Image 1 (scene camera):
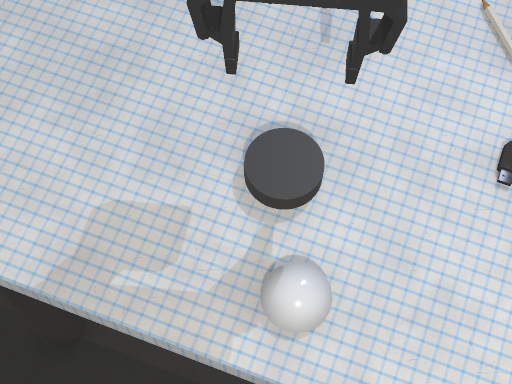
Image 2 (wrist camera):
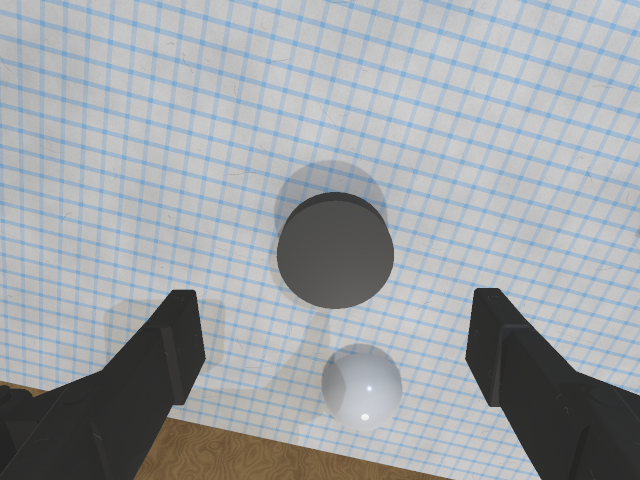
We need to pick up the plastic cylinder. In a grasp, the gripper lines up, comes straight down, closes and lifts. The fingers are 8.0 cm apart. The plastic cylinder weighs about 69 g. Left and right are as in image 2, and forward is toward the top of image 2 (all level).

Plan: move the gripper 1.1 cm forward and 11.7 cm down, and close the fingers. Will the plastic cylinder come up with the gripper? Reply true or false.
false

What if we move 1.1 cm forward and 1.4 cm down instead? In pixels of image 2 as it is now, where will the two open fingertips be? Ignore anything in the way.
[211, 274] and [458, 272]

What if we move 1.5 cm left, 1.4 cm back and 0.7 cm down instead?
[167, 350] and [409, 350]
